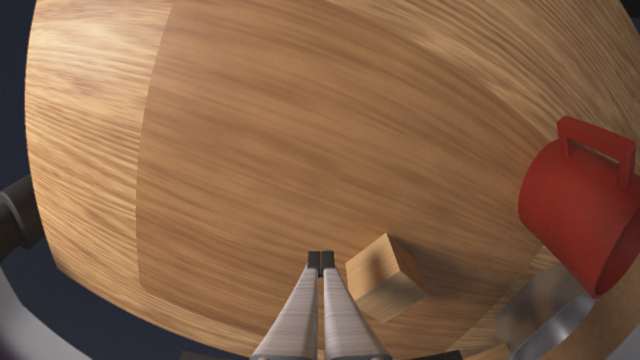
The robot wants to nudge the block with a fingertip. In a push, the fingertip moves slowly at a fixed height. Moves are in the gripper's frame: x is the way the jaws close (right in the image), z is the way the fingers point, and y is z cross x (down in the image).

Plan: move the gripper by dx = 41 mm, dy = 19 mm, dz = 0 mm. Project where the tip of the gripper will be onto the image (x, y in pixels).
[387, 277]

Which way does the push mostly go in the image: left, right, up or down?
right

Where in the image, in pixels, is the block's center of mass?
[385, 278]

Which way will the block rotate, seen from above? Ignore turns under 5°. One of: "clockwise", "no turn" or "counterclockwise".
clockwise

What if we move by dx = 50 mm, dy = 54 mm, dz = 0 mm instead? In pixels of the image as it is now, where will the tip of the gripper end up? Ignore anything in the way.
[391, 310]

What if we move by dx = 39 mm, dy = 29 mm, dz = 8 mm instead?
[379, 279]
